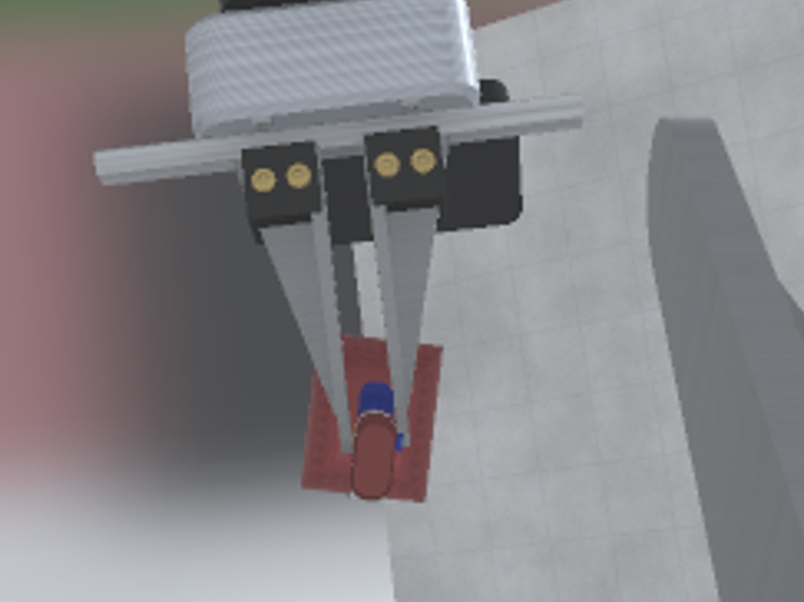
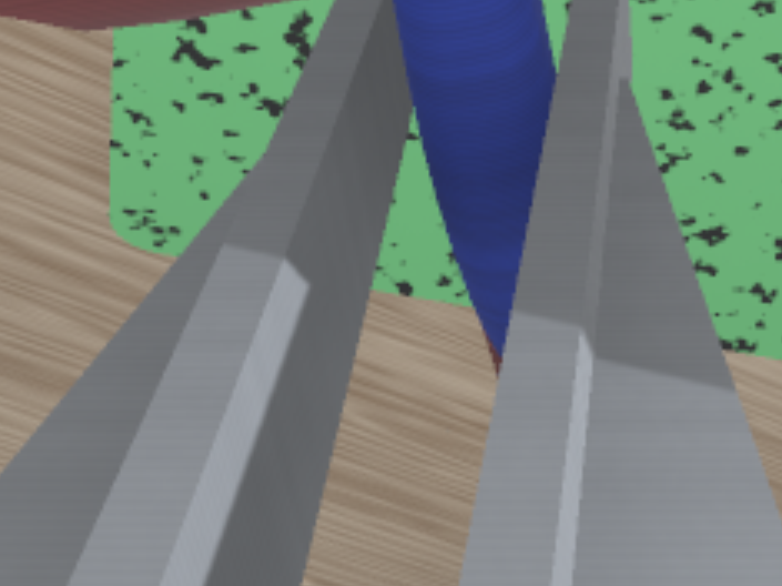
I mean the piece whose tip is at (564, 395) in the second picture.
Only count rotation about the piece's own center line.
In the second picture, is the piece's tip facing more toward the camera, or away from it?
Away
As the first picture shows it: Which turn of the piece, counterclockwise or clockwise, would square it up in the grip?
Counterclockwise
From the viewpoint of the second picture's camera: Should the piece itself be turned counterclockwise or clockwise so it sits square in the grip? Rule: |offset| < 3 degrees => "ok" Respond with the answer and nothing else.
Clockwise
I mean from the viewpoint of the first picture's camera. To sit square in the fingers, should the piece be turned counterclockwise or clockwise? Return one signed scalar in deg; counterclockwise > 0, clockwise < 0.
+14
